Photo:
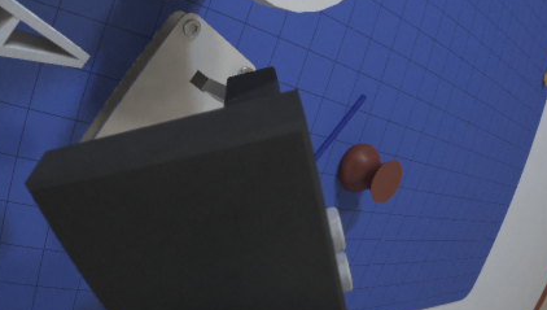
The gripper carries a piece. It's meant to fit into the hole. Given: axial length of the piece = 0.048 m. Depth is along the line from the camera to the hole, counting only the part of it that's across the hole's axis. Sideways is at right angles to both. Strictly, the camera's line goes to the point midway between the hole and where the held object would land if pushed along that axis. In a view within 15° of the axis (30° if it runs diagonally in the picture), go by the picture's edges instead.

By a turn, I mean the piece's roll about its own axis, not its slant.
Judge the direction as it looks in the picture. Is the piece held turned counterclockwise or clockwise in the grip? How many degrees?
counterclockwise, 30 degrees
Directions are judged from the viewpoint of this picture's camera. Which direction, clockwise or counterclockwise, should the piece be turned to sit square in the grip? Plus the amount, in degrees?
clockwise, 30 degrees
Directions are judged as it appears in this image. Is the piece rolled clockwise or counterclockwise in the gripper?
counterclockwise
